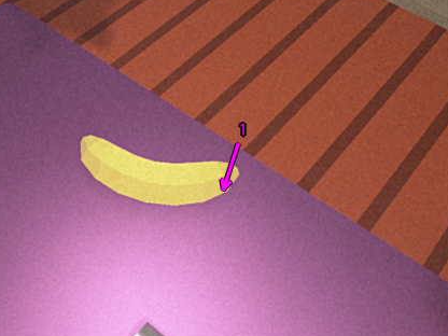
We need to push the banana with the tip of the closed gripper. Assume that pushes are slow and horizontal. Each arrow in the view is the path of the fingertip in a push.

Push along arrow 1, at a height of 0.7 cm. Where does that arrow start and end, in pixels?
From [237, 144] to [223, 189]

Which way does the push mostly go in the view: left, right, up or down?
down

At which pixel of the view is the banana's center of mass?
[152, 174]

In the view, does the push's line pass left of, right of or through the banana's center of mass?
Right of it

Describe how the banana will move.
It slides, and turns clockwise by about 20° (seen from above).
